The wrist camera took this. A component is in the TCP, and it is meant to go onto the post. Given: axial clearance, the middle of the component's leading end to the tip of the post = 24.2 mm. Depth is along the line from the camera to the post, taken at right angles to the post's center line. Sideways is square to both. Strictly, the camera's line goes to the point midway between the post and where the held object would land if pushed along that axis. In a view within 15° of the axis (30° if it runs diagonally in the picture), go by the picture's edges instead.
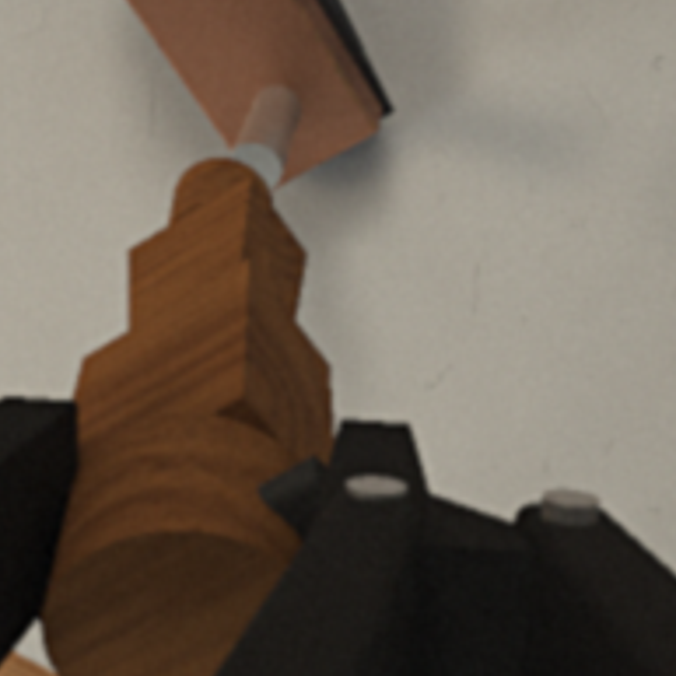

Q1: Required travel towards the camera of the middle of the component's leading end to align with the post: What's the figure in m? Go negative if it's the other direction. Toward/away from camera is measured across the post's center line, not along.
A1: -0.0021

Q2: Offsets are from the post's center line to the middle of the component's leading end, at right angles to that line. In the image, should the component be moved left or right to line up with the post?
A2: Right

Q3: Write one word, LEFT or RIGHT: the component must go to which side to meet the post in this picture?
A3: RIGHT

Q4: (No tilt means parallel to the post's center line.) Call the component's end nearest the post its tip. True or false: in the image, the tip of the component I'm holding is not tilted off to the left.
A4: False

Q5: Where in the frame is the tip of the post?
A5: (254, 168)

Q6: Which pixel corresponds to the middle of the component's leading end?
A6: (223, 204)

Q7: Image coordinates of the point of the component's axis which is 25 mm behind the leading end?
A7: (217, 270)

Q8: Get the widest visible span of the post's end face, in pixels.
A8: 55 px

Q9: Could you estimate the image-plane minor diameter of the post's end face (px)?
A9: 49 px

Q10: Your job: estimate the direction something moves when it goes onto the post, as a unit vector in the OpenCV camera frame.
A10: [-0.03, -0.56, 0.83]

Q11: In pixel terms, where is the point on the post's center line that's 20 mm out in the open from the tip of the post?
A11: (237, 211)

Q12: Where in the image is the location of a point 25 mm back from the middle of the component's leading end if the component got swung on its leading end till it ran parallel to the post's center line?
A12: (196, 269)

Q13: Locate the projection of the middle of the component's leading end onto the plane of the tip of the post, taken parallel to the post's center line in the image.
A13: (245, 152)
